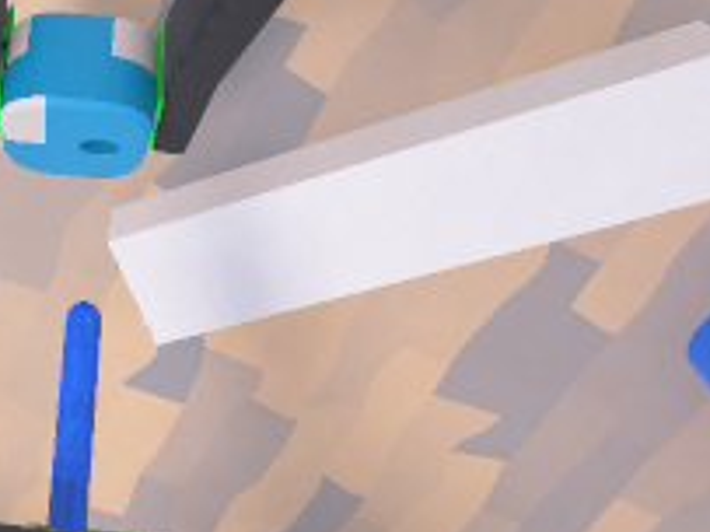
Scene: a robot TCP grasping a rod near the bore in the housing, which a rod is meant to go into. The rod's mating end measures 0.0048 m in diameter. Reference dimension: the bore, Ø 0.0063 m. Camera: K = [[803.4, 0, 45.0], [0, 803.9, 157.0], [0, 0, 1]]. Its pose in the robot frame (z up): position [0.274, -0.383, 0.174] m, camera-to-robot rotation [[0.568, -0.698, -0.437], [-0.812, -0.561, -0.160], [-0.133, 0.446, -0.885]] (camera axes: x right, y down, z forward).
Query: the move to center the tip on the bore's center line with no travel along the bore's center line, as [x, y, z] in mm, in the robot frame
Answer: [-9.5, -5.9, -9.4]
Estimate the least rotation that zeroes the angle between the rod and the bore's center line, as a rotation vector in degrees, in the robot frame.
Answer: [0, 0, 0]
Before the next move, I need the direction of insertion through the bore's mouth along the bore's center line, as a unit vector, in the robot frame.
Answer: [0.53, 0.37, -0.76]
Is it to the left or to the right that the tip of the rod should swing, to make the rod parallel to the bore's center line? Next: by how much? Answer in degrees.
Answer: 0°
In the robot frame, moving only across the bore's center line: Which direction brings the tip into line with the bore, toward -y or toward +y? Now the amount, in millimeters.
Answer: 5.9 mm -y
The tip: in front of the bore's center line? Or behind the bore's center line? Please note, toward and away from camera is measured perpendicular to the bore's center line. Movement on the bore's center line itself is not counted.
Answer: in front
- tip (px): (85, 302)
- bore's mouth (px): (99, 149)
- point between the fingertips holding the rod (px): (70, 530)
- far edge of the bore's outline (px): (99, 156)
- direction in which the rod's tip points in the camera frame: [0.10, -0.92, 0.38]
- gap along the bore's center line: 29.1 mm
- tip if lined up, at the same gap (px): (85, 323)
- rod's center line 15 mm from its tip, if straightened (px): (75, 417)
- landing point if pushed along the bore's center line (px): (101, 110)
